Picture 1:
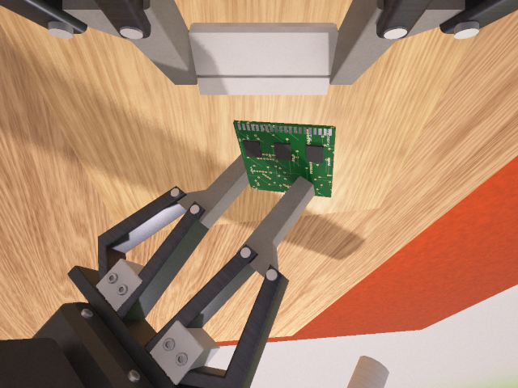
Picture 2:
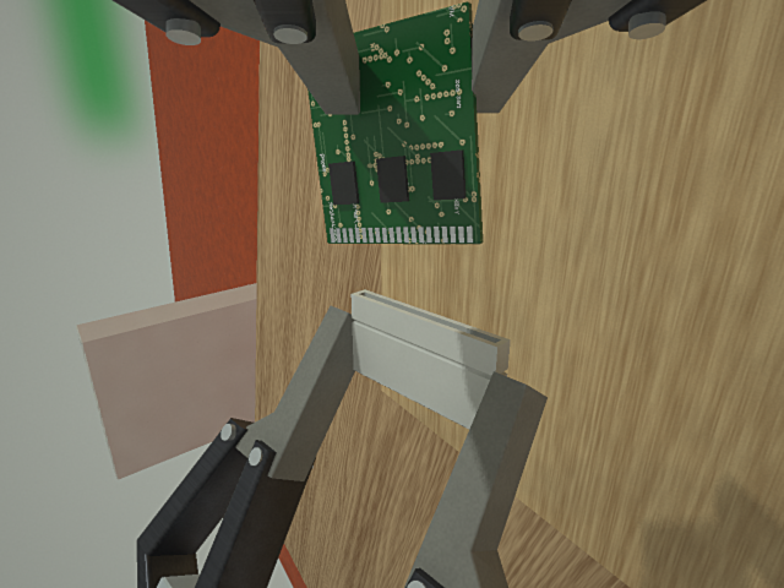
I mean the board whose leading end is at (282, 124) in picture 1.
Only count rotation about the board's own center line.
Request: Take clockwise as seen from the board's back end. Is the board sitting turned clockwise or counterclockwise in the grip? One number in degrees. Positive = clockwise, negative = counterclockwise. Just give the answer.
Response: 29

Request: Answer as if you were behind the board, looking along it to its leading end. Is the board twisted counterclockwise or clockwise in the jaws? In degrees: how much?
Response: clockwise, 29°

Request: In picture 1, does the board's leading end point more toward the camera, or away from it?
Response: toward
